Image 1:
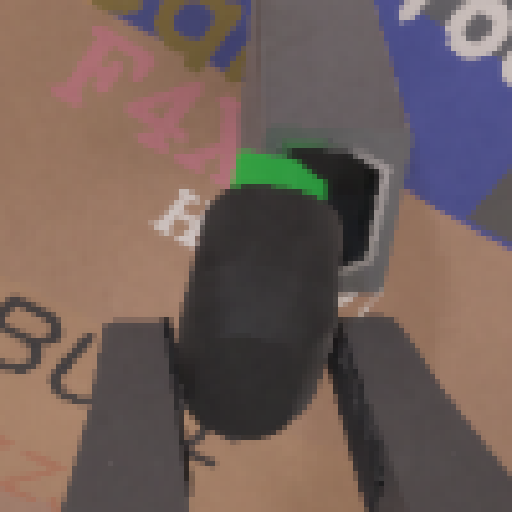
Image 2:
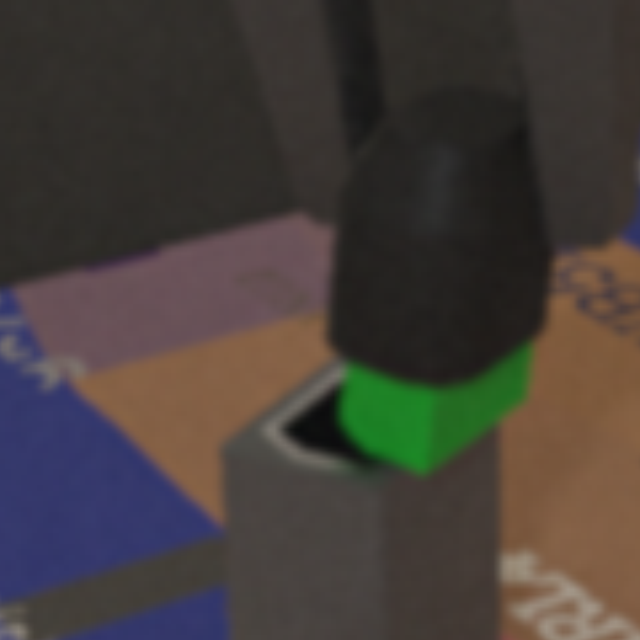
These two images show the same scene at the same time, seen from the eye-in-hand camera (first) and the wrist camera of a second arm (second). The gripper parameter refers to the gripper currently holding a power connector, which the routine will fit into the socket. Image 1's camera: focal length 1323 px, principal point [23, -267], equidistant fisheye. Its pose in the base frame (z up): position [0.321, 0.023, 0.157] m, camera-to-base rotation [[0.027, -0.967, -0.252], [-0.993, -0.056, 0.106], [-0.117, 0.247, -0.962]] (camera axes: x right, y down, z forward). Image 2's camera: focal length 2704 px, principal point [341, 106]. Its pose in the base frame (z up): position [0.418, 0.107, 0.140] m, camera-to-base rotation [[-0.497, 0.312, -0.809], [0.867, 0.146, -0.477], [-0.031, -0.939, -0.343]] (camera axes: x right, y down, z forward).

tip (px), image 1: [270, 217]
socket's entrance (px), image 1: [327, 214]
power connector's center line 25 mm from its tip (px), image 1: [248, 368]
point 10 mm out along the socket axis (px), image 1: [334, 268]
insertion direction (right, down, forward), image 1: [0.12, -0.25, 0.96]
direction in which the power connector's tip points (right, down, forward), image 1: [0.24, -0.25, 0.94]
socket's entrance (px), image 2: [362, 414]
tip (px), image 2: [427, 418]
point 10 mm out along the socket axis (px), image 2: [359, 308]
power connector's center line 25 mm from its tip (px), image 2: [456, 150]
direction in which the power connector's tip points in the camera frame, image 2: [-0.09, 0.92, 0.39]
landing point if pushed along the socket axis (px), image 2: [427, 428]
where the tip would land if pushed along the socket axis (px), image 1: [270, 213]
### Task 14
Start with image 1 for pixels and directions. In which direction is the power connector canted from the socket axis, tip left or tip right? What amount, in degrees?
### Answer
right, 7 deg
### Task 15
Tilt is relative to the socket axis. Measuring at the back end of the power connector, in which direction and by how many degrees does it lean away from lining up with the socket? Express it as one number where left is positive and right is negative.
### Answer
+7°
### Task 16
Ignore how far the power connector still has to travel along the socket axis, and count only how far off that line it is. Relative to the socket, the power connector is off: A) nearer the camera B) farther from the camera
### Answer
A
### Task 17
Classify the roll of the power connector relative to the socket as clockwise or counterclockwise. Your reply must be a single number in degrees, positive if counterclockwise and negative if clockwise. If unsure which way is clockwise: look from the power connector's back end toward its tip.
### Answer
-4
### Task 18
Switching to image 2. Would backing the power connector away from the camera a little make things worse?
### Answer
No
